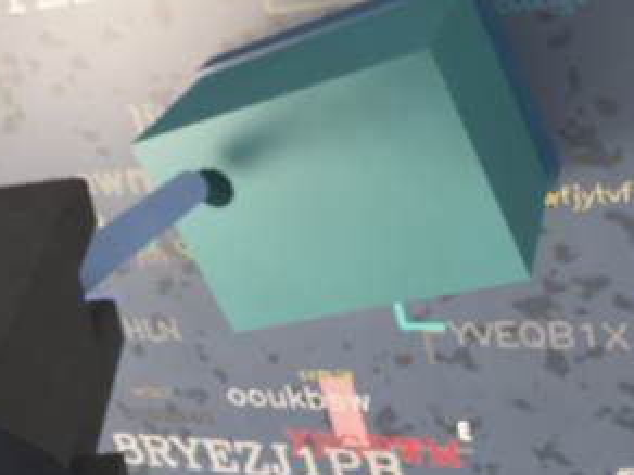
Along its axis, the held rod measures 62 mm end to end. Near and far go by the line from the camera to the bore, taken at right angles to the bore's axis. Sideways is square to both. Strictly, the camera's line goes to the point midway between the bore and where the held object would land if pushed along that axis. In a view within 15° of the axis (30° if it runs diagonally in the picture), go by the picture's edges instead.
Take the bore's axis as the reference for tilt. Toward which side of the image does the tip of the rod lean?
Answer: Right
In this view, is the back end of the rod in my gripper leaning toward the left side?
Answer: Yes
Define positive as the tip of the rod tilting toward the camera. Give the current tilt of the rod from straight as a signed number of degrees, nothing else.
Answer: -7
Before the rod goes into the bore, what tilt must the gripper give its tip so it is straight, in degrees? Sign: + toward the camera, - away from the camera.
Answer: +7°
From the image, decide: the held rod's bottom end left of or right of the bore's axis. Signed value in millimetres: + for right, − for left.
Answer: -3.3
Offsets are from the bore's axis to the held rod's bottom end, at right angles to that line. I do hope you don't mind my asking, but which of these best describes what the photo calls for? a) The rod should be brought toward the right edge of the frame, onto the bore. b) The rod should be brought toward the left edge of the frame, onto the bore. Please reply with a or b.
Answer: a
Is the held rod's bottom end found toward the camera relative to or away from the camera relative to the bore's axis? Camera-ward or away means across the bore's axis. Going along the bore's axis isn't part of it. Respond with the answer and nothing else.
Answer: Toward
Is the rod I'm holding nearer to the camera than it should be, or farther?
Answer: It's nearer than it should be.
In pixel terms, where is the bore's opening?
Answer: (213, 187)
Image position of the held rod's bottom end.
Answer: (191, 187)
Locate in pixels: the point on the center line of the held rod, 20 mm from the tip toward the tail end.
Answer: (135, 228)
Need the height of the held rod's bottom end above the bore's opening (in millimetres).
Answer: 7.6 mm
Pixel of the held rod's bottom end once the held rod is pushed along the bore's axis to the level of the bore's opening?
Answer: (208, 167)
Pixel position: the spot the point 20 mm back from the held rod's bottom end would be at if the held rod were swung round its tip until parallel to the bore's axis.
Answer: (139, 248)
